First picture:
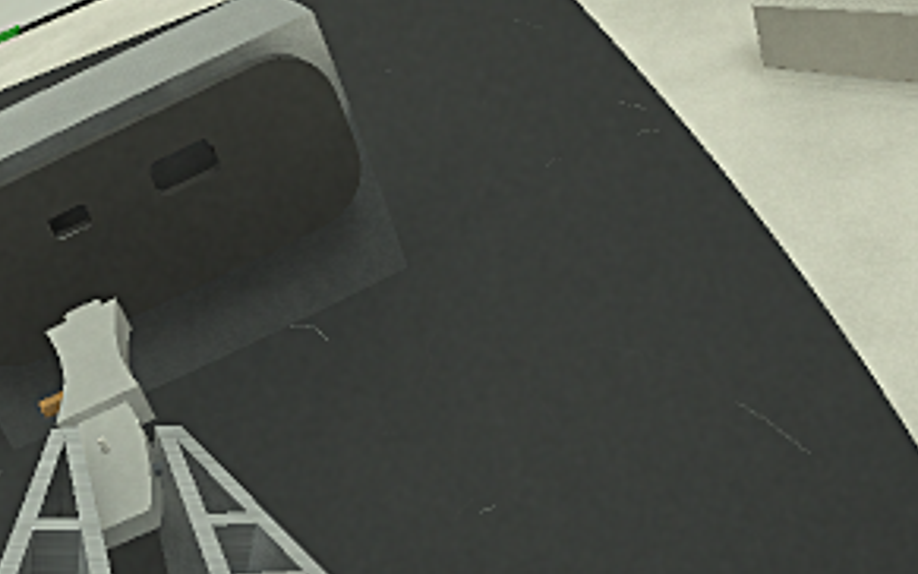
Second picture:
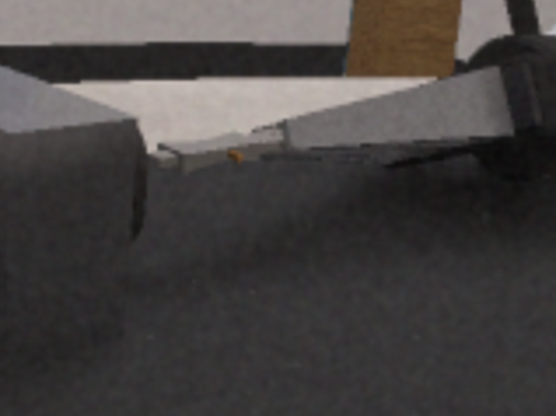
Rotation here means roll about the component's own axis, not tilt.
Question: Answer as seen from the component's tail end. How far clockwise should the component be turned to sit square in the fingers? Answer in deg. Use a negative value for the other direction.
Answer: 28.4
